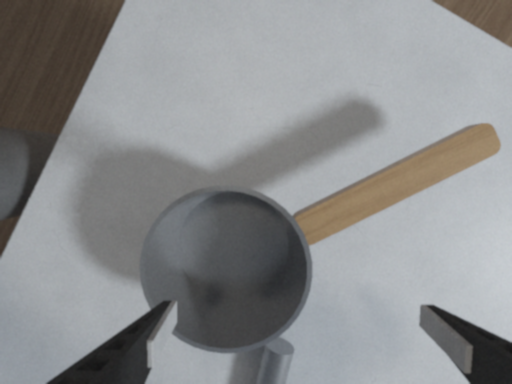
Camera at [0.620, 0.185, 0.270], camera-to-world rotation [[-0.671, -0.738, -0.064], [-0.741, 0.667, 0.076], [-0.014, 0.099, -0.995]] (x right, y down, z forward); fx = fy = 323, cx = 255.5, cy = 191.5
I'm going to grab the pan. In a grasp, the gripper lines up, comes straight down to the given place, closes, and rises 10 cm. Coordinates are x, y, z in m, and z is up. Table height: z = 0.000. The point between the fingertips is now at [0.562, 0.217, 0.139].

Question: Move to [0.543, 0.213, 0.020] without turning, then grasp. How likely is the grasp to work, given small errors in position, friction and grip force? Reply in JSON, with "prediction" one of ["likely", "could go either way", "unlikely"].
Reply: {"prediction": "likely"}

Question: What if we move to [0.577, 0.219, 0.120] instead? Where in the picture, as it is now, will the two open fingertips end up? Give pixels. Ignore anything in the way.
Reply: [161, 272] and [375, 275]

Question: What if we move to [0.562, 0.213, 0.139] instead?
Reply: [183, 305] and [426, 309]
